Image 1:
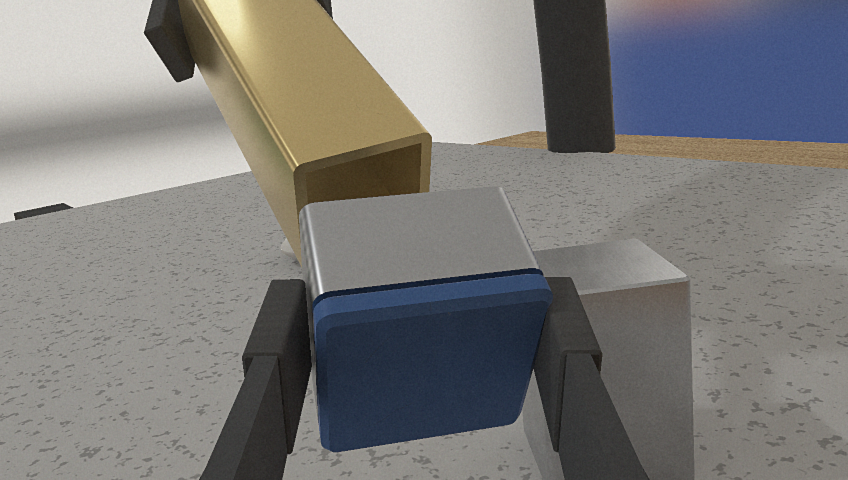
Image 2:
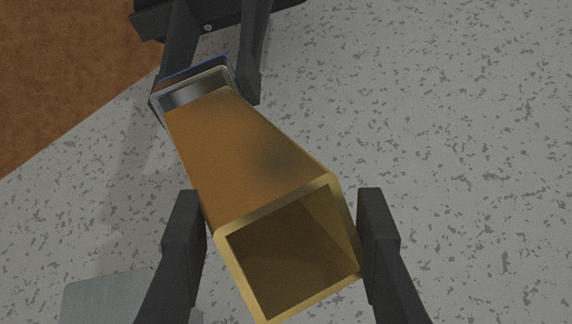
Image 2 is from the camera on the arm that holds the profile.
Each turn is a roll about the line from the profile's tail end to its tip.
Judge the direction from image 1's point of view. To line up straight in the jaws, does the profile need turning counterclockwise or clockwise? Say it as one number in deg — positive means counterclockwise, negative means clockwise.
21
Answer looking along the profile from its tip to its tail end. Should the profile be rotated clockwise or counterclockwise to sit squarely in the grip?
counterclockwise
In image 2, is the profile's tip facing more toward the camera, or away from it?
away
